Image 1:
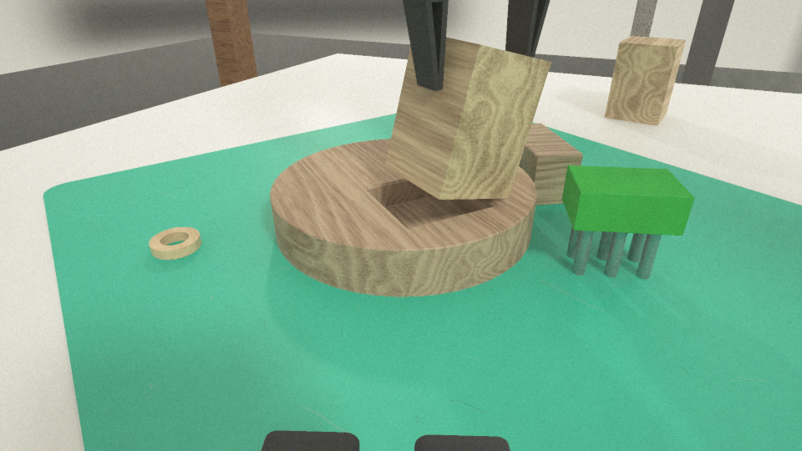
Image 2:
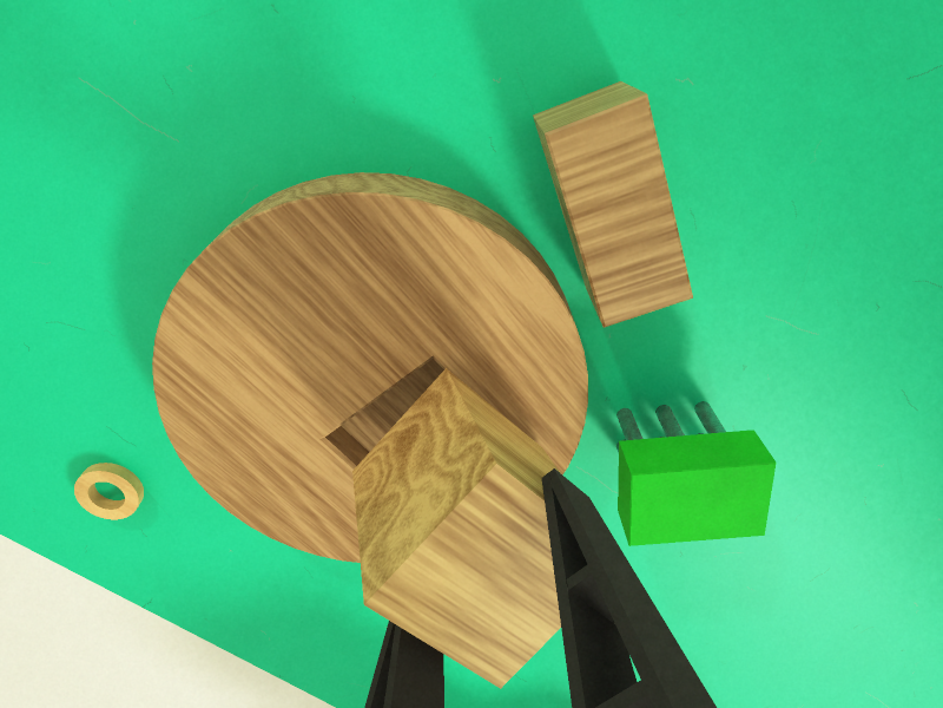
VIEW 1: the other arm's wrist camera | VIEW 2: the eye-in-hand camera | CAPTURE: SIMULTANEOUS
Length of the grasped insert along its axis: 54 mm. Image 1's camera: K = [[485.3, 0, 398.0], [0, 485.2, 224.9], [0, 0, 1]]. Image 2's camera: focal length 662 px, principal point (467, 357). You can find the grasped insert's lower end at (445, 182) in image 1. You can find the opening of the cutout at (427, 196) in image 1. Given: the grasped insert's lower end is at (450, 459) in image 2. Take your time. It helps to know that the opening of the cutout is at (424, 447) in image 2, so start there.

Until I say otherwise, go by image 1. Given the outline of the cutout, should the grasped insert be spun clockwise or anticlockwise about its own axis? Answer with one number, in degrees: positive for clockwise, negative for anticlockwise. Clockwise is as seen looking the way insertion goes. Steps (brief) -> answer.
Across its leading end, its midline runs from (410, 181) to (477, 182)
Matched to the cutout, that would run from (407, 179) to (481, 184)
So it's rolled about 7° anticlockwise
Answer: 7

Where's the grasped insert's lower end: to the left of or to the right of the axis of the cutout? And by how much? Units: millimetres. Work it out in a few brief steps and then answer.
Leading end at (445, 182), cutout at (427, 196)
Gap along the axis ≈ 6.7 mm
Pushed straight in, it lands at (445, 196)
Its miss has a component of 17.3 px to the right
Scale that way ≈ 2.39 px/mm
Offset = 17.3 / 2.39 = 7.2 mm
Answer: Right, 7.2 mm

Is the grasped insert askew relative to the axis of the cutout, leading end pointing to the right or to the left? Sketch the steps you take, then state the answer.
Leading end at (445, 182)
50 mm back along its center line: (478, 56)
If it were straight, that would be at (451, 55)
The difference has a component of 28.6 px to the right
At about 2.73 px/mm, that's 28.6 / 2.73 = 10.5 mm
Its back end leans asin(10.5 / 50) = 12° that way, so its leading end points to the left
Answer: Left

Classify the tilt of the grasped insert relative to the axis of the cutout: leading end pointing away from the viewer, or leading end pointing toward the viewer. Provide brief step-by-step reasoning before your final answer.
If it were straight, the grasped insert would be seen about 66° from end-on
It's seen about 75° from end-on
Its back end leans 75 - 66 = 9° away from the viewer, so its leading end points toward the viewer
Answer: Toward
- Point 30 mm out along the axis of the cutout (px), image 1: (429, 126)
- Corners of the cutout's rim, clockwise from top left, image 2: (324, 439), (432, 360), (523, 455), (417, 522)
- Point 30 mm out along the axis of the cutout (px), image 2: (419, 521)
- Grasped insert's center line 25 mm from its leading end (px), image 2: (468, 506)
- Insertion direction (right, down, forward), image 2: [-0.01, -0.47, 0.88]
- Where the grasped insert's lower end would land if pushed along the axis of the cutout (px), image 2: (450, 444)
